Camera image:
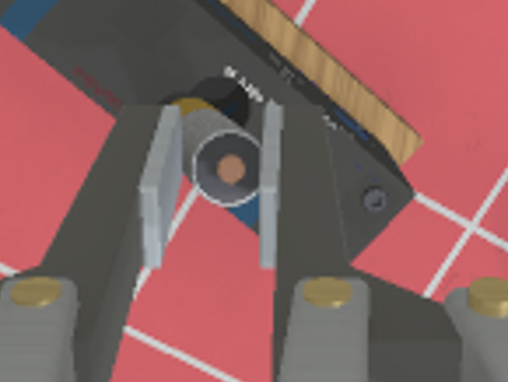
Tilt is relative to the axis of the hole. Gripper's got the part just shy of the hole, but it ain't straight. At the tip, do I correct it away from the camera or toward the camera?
Toward
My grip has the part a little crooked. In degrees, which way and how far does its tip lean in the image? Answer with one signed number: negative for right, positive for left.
8.5°
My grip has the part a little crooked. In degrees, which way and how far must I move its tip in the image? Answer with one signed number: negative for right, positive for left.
-8.5°
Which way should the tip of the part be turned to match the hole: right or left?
Right
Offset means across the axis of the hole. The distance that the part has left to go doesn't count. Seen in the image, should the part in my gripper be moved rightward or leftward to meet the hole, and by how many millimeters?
Rightward, 7 mm
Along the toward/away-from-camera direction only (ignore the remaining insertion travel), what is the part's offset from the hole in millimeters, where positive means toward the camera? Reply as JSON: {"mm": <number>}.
{"mm": -1}
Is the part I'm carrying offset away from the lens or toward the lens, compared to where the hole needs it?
It's offset away from the lens.
